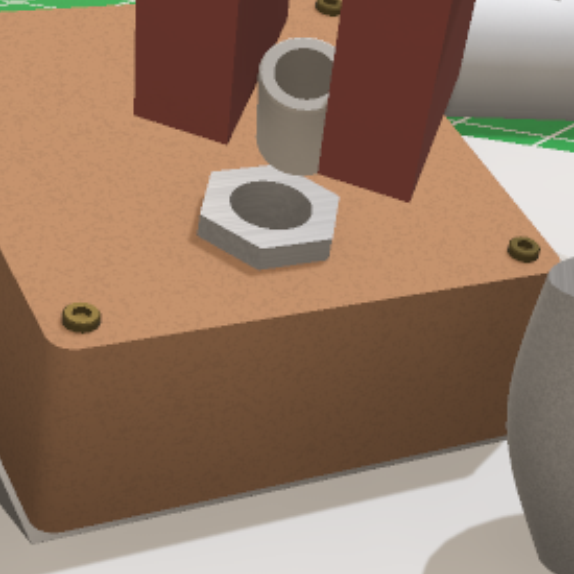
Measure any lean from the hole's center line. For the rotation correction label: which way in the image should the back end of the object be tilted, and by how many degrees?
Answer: Right, 3.3°

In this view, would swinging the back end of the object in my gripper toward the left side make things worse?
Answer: Yes

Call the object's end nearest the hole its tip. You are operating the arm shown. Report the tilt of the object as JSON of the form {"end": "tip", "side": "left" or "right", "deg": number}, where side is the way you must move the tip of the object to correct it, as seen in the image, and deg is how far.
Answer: {"end": "tip", "side": "left", "deg": 3.3}

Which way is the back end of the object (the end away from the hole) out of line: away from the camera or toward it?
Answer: Toward it

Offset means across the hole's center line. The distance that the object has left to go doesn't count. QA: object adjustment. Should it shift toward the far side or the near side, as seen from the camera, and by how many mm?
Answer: Far side, 32.0 mm

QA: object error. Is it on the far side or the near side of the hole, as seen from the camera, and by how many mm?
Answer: Near side, 32.0 mm
